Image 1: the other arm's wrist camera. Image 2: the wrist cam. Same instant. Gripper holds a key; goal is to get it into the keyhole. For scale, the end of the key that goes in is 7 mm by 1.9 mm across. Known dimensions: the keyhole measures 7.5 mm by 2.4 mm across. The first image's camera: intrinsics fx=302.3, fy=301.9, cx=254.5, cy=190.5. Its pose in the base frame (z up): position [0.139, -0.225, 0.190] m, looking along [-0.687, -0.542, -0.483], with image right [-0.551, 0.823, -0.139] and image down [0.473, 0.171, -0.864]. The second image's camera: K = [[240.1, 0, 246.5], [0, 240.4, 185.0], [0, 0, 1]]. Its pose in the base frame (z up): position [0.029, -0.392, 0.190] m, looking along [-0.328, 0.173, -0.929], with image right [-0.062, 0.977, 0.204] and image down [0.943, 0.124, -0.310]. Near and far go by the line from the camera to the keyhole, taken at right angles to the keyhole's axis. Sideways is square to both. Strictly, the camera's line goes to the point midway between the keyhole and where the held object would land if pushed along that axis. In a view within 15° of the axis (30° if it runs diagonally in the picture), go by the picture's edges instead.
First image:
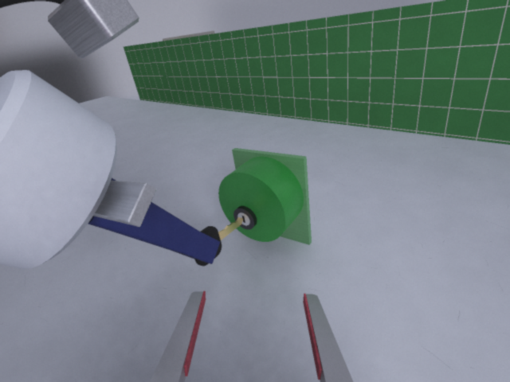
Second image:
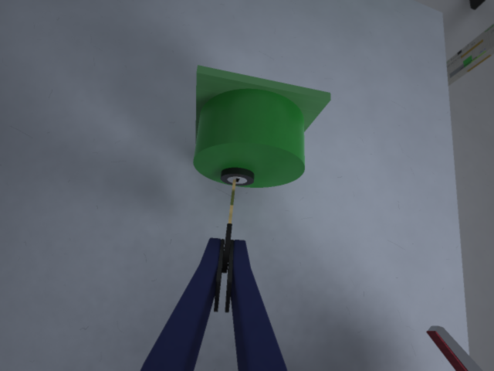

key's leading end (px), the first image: (241, 218)
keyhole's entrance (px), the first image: (243, 219)
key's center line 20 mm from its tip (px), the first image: (227, 230)
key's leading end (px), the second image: (234, 180)
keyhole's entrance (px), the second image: (237, 180)
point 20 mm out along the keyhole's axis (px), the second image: (234, 210)
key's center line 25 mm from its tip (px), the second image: (230, 217)
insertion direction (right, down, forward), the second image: [0.06, -0.94, 0.33]
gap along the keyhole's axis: 0 mm
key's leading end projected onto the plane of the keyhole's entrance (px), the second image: (234, 179)
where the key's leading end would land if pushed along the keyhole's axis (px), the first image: (242, 218)

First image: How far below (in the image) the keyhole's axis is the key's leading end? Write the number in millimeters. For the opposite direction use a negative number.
-1

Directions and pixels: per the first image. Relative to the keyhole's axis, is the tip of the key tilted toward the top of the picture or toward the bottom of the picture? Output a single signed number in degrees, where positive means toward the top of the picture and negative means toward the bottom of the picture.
-4.0

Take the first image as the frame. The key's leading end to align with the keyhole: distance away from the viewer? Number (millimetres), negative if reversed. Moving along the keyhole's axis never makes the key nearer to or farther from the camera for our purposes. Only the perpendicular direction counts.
-1

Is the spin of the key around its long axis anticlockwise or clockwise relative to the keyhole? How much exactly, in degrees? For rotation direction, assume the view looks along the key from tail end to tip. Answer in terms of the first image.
Hard to tell from this view: probably between 5.0° clockwise and 25.0° anticlockwise. I'd look again from closer, or from another side.
